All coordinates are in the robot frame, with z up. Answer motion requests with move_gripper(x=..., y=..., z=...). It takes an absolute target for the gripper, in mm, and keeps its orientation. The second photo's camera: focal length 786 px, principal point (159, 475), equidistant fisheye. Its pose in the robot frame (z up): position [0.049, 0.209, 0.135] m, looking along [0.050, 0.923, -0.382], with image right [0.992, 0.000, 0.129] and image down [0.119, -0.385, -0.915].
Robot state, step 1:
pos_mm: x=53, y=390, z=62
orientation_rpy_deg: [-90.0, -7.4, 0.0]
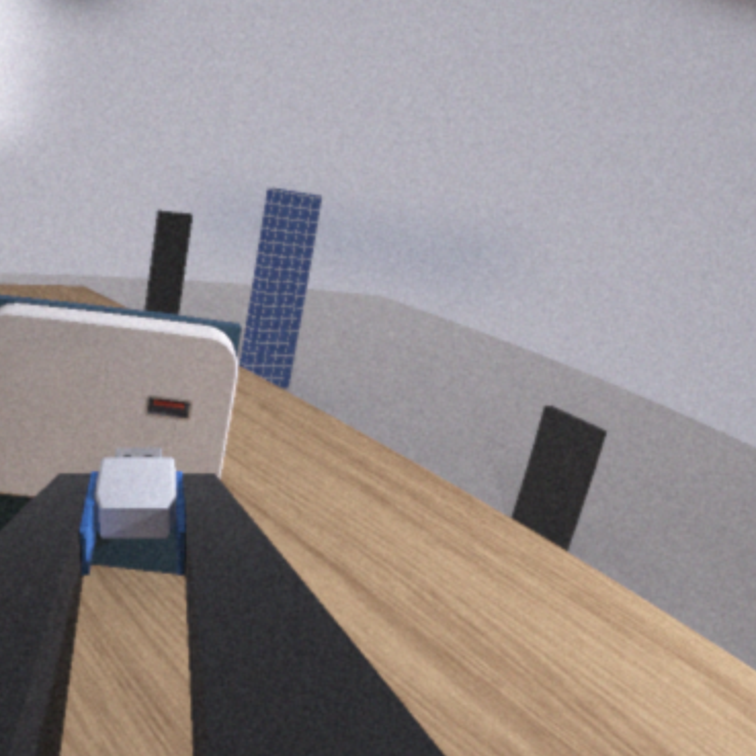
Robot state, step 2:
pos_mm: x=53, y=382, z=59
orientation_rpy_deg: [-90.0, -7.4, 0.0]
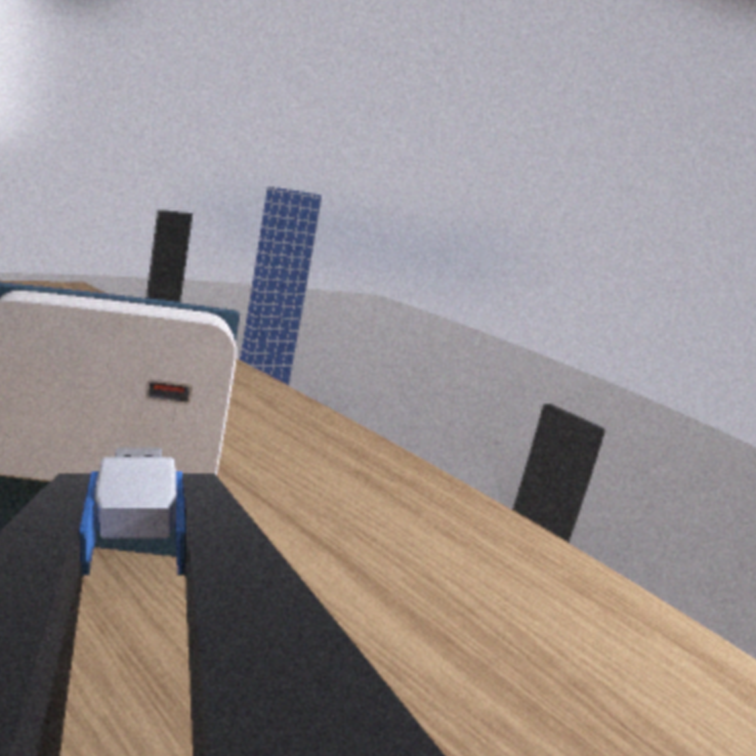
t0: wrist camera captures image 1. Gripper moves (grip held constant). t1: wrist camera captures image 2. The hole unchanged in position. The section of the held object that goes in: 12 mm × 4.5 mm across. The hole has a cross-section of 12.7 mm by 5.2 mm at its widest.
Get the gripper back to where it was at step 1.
move_gripper(x=53, y=390, z=62)

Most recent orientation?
[-90.0, -7.4, 0.0]

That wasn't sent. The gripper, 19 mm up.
move_gripper(x=53, y=382, z=78)

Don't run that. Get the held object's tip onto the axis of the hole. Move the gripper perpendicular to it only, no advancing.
move_gripper(x=61, y=382, z=64)
